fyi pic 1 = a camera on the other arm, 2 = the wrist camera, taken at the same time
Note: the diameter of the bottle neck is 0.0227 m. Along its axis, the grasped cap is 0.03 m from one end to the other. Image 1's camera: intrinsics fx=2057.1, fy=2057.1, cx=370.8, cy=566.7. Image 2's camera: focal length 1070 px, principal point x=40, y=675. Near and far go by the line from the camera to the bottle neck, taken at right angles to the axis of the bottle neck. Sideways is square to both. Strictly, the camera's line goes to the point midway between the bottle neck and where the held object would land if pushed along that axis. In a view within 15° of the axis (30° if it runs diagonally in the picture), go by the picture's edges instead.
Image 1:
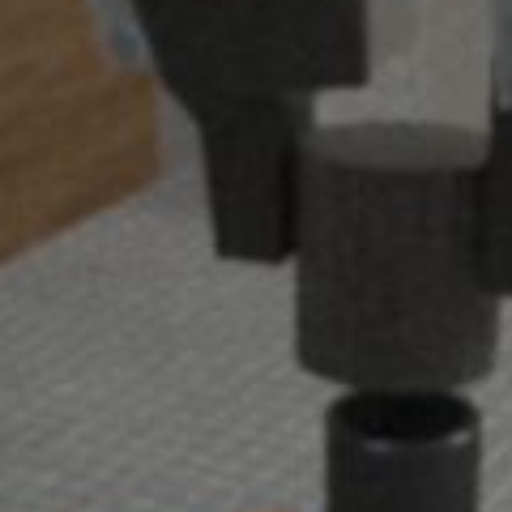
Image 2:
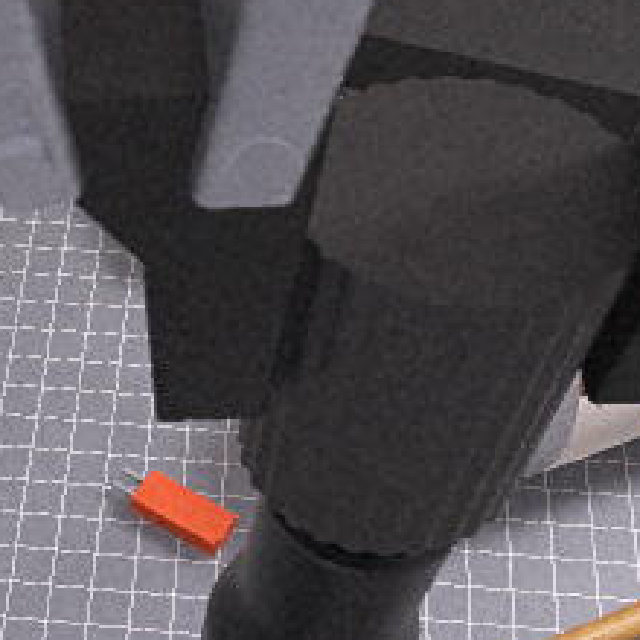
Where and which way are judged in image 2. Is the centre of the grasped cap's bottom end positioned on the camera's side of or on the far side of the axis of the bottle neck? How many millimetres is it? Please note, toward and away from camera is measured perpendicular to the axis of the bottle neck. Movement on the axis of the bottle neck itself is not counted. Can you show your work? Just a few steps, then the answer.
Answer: Image 2: lower end at x=376, y=444, bottle neck at x=366, y=486
Image 1: lower end at x=395, y=358, bottle neck at x=403, y=412
Let g be the gap along the axis, d the offset away from image 2's camera, and s the offset to the right in image 2
s ≈ -0.7 mm
In image 2 it looks 4.3 mm out along the axis: 0.6 g + 0.8 d = 4.3
In image 1 it looks 7.5 mm out along the axis: 0.91 g + 0.31 d - 0.29 s = 7.5
Solving: g = 8.3 mm, d = -0.9 mm
=> Camera's side, 0.9 mm

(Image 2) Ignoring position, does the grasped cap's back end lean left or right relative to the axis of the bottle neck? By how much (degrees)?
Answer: Left, 2 deg

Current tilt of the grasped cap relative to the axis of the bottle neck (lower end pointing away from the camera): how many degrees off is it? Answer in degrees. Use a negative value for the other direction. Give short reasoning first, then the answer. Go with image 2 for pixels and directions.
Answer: If it were straight, the grasped cap would be seen about 39° from end-on
It's seen about 43° from end-on
Its back end leans 43 - 39 = 4° away from the camera, so its lower end points towards the camera
=> -4

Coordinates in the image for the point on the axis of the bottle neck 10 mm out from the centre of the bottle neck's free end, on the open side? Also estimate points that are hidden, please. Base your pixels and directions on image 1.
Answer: x=404, y=347

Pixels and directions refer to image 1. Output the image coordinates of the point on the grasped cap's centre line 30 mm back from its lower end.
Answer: x=403, y=145

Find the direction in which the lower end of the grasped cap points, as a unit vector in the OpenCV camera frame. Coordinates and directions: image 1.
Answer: [-0.03, 0.91, 0.42]

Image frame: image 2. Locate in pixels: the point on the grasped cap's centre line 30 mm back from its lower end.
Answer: x=463, y=186

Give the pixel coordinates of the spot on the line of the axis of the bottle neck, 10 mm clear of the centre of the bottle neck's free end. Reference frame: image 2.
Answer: x=389, y=430

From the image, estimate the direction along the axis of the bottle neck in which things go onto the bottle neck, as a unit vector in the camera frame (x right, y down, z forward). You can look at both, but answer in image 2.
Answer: [0.04, 0.42, 0.91]

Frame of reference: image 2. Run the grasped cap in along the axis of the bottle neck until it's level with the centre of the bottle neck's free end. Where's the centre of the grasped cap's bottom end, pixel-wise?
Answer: x=357, y=490

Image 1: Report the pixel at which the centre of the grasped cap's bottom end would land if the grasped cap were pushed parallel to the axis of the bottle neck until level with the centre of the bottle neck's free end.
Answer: x=394, y=413

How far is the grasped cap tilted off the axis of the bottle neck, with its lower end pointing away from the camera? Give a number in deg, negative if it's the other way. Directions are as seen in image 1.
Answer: -5

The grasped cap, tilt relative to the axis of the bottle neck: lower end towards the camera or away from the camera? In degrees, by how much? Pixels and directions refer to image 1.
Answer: Towards, 5 deg

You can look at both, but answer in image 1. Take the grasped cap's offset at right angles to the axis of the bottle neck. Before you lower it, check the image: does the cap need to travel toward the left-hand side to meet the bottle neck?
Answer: No
